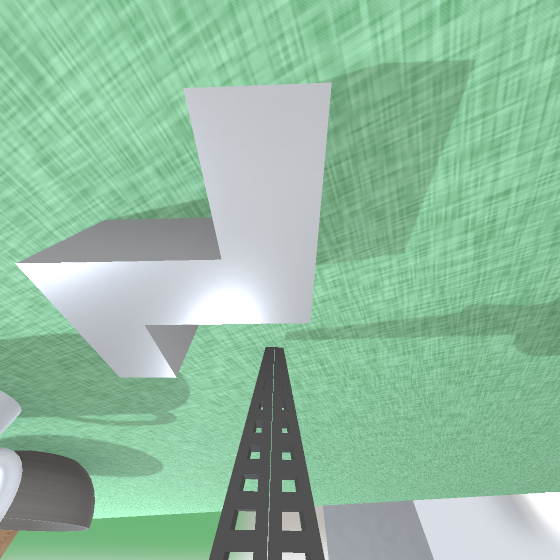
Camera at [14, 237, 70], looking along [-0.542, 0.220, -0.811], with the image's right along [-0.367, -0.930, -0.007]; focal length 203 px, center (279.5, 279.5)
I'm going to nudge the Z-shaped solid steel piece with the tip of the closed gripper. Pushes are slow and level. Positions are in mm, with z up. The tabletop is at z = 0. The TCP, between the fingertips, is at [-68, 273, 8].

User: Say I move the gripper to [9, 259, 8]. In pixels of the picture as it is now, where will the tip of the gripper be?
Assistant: [216, 188]

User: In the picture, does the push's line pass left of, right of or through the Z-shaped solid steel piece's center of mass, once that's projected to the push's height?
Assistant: Right of it

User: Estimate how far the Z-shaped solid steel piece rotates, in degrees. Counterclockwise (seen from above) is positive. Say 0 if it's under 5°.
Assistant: 35
